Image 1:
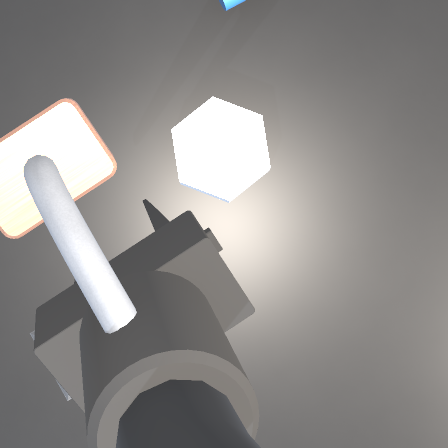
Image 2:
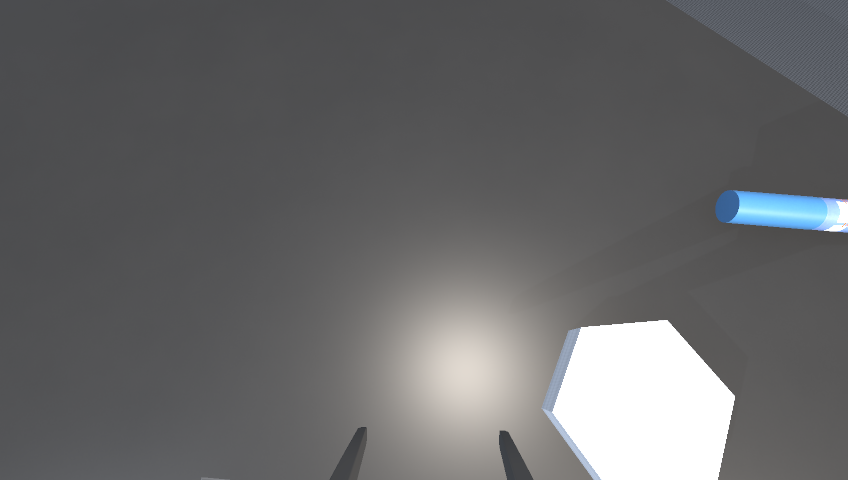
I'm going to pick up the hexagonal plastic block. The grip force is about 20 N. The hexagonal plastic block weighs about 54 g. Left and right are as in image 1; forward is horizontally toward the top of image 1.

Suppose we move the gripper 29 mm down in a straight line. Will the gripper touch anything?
No
